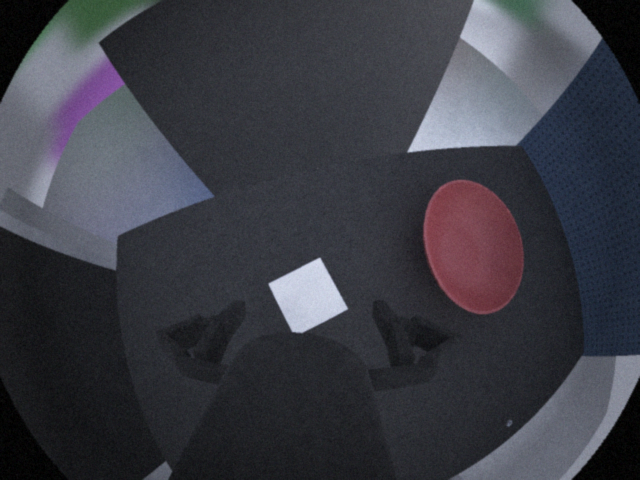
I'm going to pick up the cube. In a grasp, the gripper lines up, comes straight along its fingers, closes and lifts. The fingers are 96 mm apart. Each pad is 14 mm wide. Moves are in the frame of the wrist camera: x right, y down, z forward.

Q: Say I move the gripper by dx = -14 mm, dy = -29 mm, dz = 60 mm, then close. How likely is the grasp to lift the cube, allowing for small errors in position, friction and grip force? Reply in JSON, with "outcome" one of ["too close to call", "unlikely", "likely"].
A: {"outcome": "unlikely"}

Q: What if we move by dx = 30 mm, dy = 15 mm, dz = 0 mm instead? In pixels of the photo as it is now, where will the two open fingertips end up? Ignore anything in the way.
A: (285, 329) and (408, 324)

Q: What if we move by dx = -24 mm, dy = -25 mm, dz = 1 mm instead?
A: (216, 274) and (341, 276)

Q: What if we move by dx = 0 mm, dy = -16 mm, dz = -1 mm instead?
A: (243, 288) and (373, 288)

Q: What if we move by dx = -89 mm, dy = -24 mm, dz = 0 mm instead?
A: (156, 272) and (252, 277)

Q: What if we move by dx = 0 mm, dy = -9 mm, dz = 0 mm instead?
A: (244, 297) and (373, 297)

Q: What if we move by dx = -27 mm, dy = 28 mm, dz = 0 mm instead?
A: (218, 337) and (335, 343)

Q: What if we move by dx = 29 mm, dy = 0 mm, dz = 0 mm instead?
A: (282, 310) and (408, 306)
